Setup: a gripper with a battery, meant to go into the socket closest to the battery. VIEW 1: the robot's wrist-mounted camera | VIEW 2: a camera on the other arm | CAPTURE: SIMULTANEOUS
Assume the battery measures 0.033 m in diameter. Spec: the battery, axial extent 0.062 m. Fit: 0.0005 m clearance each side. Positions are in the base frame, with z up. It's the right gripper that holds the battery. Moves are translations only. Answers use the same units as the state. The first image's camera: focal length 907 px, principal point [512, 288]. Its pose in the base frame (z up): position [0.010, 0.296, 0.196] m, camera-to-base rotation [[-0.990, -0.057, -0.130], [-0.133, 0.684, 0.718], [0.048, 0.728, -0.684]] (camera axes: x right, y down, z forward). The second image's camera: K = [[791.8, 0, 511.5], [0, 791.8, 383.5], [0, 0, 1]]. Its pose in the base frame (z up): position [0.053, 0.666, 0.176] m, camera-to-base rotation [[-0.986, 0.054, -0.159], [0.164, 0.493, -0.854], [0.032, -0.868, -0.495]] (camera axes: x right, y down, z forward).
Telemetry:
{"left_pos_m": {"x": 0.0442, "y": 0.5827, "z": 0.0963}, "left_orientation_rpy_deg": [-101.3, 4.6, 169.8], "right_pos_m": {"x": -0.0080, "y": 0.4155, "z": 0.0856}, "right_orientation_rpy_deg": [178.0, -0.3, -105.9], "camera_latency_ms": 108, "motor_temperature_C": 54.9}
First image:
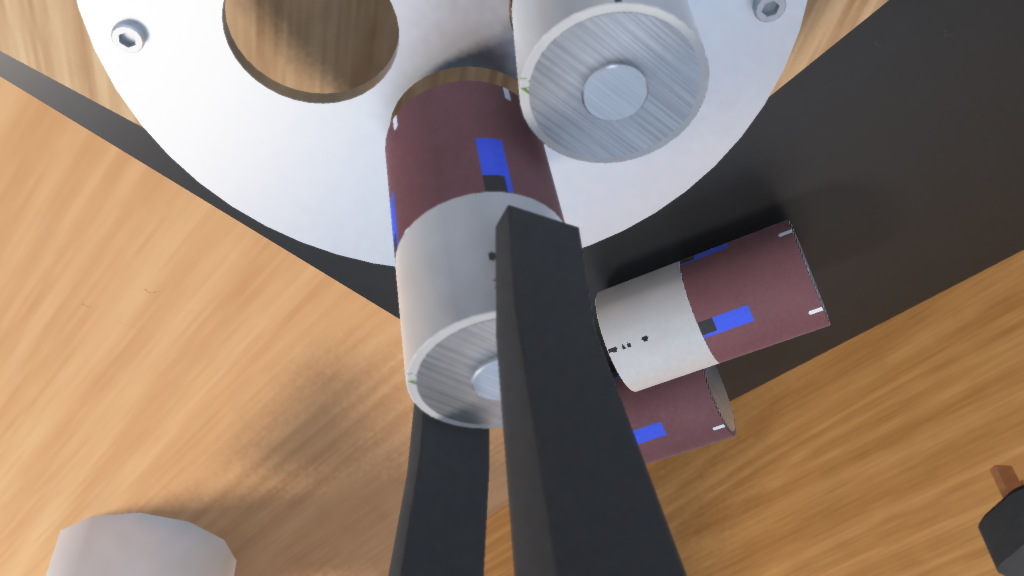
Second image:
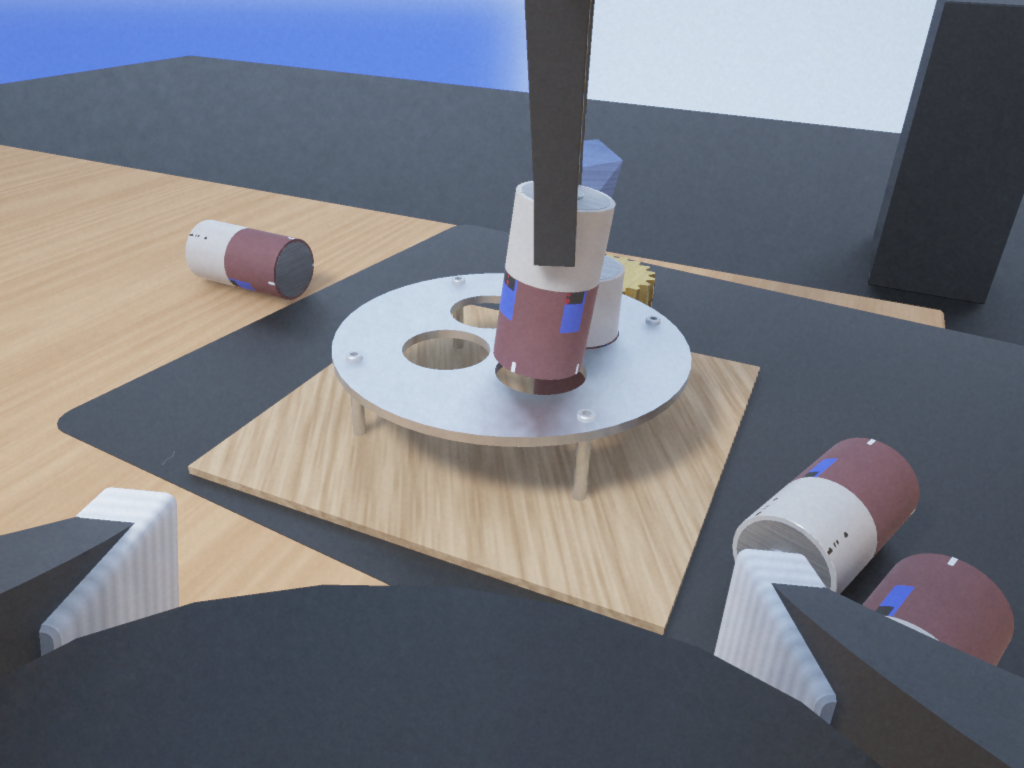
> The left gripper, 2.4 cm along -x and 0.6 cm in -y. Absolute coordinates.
{"x": 0.0202, "y": 0.5767, "z": 0.0963}

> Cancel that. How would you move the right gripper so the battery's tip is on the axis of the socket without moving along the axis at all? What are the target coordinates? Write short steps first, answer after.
Now at {"x": -0.0080, "y": 0.4155, "z": 0.0856}
Move by {"x": -0.0013, "y": 0.0010, "z": 0.0000}
x: -0.0080 - 0.0013 = -0.0093
y: 0.4155 + 0.0010 = 0.4165
z: 0.0856 + 0.0000 = 0.0856
Answer: {"x": -0.0093, "y": 0.4165, "z": 0.0856}
